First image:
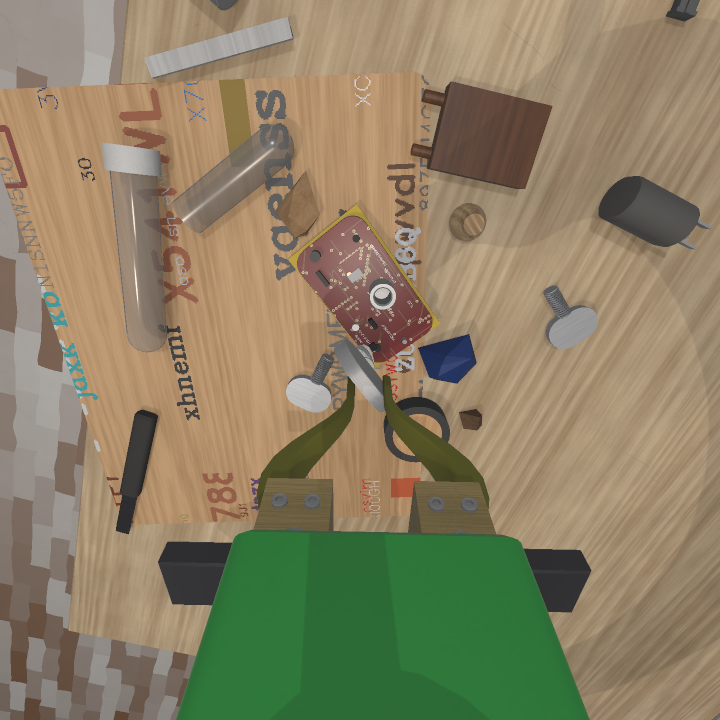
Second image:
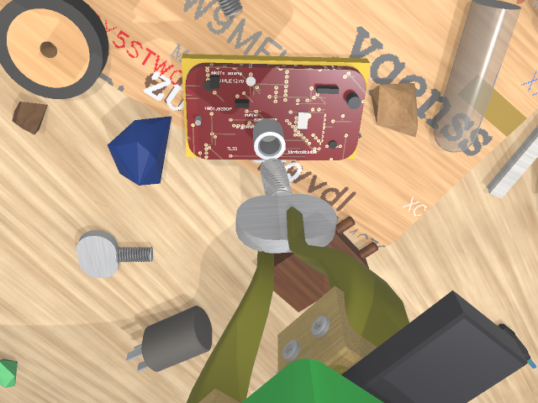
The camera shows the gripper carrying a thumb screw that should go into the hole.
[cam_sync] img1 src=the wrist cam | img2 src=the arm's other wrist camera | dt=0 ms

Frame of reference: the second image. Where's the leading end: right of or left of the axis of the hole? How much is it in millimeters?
Left, 0.4 mm

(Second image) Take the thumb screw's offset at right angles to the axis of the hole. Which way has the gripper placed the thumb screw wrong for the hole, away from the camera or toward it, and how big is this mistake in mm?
Toward the camera, 19.7 mm.

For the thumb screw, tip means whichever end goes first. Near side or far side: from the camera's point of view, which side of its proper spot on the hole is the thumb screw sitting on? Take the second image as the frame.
Near side

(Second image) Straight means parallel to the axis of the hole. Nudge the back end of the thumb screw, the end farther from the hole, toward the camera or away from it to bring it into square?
Toward the camera

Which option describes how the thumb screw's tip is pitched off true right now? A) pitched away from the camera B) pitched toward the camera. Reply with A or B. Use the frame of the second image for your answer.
B

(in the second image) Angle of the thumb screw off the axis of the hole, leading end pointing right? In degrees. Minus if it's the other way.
-4

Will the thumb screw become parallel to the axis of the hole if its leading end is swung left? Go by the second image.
No
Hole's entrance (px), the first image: (382, 296)
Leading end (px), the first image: (362, 353)
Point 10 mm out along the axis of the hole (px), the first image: (383, 301)
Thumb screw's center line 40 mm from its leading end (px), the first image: (365, 381)
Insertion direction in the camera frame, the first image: [-0.01, -0.39, 0.92]
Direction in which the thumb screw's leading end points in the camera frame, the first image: [-0.02, -0.29, 0.96]
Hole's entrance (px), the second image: (269, 146)
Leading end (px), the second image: (272, 168)
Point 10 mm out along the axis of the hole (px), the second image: (271, 155)
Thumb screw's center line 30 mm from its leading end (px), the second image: (284, 216)
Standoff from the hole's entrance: 56.8 mm
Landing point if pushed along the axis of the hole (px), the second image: (263, 110)
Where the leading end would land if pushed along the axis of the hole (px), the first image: (361, 319)

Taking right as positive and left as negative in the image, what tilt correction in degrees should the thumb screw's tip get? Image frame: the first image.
2°

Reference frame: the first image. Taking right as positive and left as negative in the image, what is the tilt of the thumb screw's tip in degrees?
-2°
